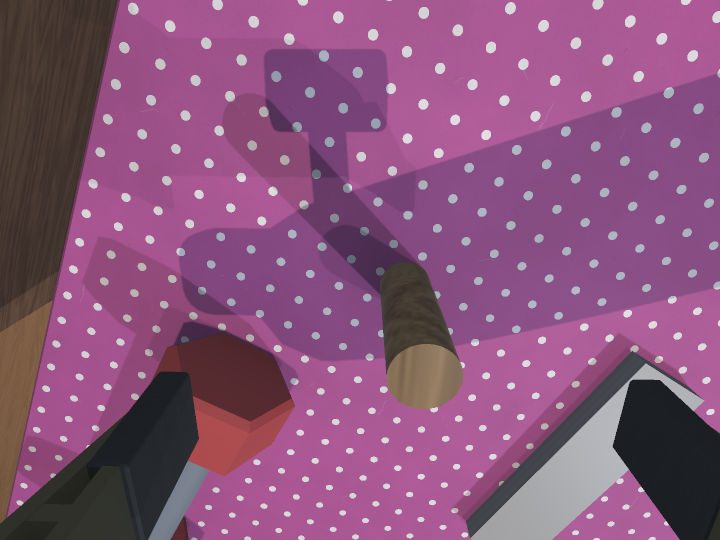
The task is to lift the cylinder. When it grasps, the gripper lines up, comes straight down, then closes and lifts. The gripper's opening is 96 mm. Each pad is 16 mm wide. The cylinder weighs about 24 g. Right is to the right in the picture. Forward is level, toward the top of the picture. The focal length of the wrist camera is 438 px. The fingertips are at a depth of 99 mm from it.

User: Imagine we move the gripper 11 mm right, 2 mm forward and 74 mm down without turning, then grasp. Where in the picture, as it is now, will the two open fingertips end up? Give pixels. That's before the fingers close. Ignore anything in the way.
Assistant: [293, 280] and [543, 283]

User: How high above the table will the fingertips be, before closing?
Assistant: 46 mm

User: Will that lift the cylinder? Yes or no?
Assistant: No
